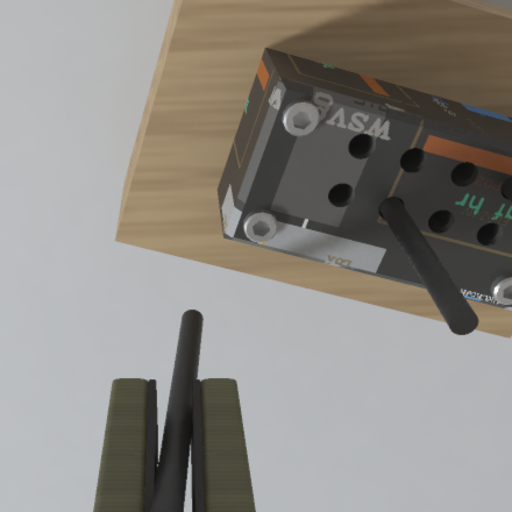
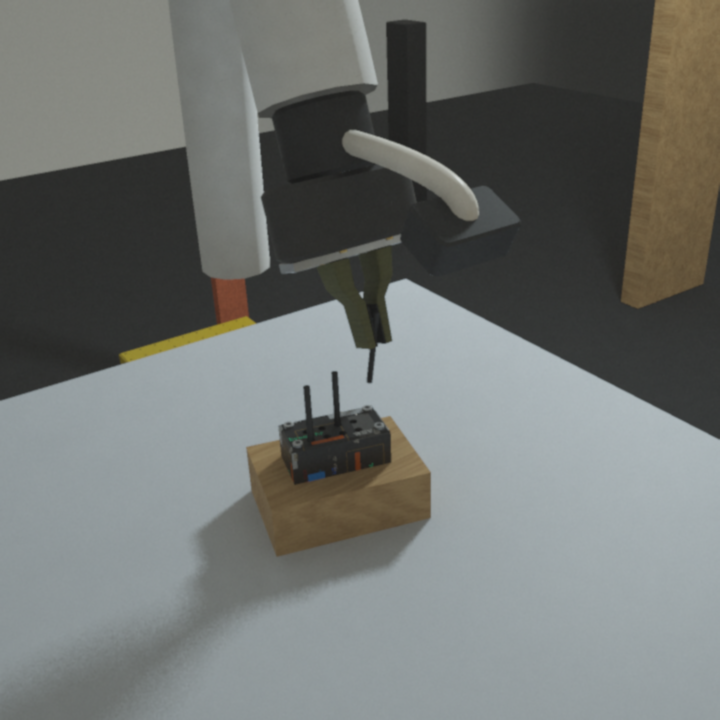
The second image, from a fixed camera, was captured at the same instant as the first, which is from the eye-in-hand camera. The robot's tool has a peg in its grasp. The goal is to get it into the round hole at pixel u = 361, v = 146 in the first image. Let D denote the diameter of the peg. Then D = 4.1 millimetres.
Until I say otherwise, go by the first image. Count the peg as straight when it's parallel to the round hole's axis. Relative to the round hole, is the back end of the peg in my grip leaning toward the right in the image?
No
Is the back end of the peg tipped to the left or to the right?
left
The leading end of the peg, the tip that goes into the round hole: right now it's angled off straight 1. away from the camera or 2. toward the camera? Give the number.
1
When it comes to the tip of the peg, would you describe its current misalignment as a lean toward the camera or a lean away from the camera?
Away
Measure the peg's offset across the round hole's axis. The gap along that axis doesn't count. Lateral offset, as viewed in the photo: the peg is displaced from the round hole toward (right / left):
Left
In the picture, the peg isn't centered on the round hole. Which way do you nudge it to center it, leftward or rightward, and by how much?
Rightward, 38.2 mm
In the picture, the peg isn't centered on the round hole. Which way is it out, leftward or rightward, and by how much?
Leftward, 38.2 mm
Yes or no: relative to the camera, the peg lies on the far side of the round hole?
Yes
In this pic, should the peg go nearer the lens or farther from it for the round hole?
Nearer
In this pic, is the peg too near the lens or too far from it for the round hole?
Too far
